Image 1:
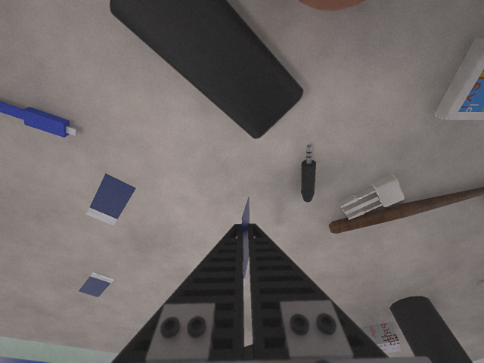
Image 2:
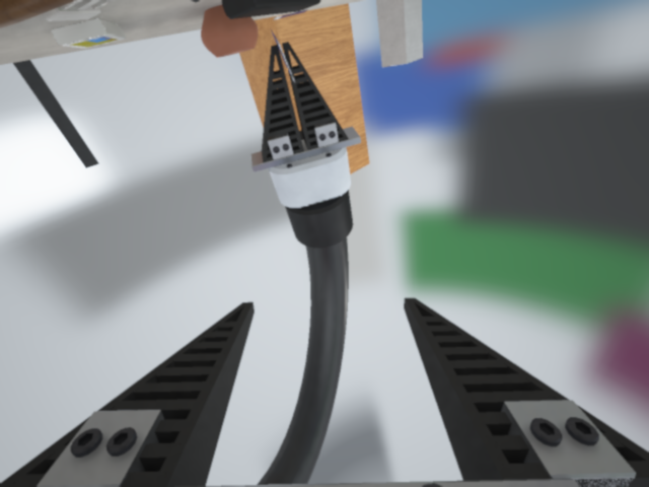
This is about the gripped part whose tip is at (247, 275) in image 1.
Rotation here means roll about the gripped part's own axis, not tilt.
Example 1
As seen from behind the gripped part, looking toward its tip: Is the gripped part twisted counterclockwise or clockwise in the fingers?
clockwise

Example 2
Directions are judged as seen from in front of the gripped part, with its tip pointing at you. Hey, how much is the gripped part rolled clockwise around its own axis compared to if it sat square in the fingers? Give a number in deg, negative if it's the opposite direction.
-11

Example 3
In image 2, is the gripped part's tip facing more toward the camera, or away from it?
toward

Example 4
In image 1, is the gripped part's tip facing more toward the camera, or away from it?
away

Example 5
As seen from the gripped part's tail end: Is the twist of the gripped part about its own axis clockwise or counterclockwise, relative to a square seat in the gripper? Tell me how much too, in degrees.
11° clockwise
